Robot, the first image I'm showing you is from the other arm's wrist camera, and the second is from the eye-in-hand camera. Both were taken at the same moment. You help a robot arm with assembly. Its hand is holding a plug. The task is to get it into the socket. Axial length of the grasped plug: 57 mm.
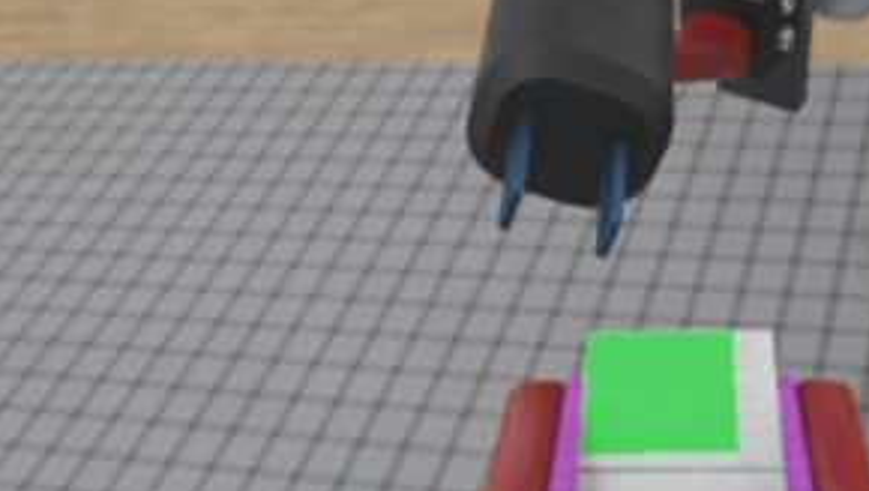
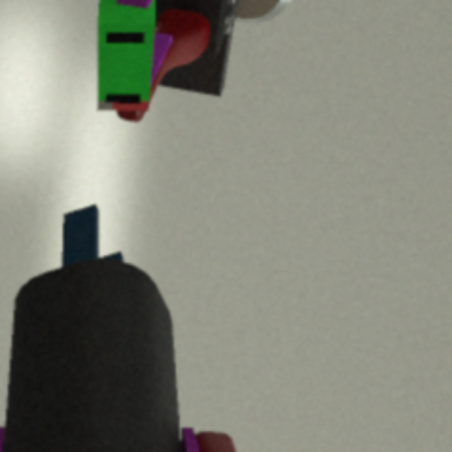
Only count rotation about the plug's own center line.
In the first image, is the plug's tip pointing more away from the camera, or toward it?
Toward

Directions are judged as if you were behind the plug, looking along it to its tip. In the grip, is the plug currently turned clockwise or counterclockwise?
Counterclockwise

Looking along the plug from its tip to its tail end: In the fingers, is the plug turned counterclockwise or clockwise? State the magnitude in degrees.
22° clockwise

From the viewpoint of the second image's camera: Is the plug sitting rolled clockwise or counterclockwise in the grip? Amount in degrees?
22° counterclockwise

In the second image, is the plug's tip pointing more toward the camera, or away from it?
Away

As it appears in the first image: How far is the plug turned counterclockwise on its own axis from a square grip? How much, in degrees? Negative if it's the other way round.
-22
